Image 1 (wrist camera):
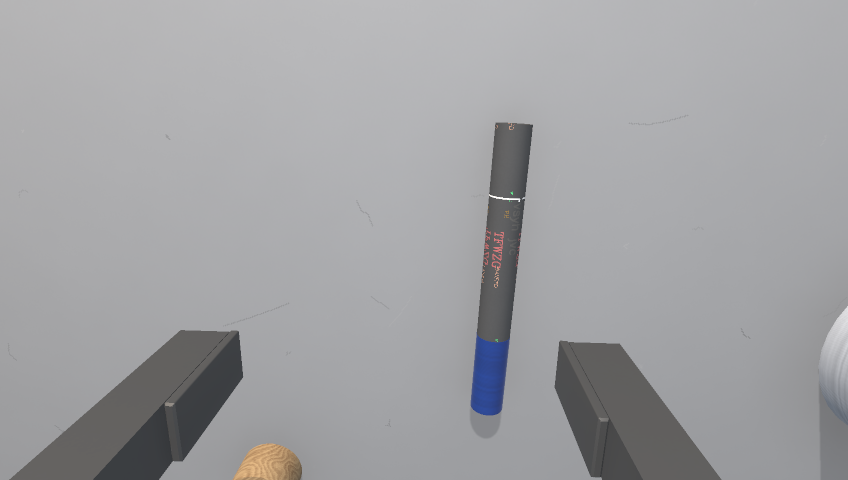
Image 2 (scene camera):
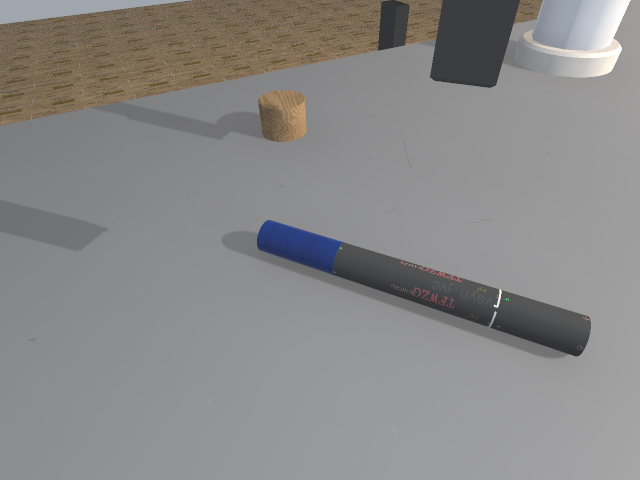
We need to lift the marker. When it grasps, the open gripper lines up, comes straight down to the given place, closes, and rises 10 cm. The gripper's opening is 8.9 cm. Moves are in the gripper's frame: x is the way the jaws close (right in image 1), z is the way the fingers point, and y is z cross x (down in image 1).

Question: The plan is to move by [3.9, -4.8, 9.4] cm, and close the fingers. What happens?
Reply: It's held firmly, and lifts cleanly.

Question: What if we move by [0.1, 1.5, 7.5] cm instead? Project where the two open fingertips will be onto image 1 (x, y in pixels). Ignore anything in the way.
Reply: [314, 299] and [516, 305]

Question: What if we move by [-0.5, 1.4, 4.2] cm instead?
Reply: [276, 330] and [514, 338]

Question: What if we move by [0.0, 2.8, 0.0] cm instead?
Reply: [249, 436] and [547, 447]

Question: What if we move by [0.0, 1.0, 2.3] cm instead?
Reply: [271, 346] and [537, 354]

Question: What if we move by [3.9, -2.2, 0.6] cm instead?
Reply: [380, 277] and [699, 286]

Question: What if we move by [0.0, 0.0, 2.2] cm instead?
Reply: [268, 320] and [540, 328]

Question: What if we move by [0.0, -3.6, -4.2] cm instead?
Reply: [131, 290] and [632, 305]
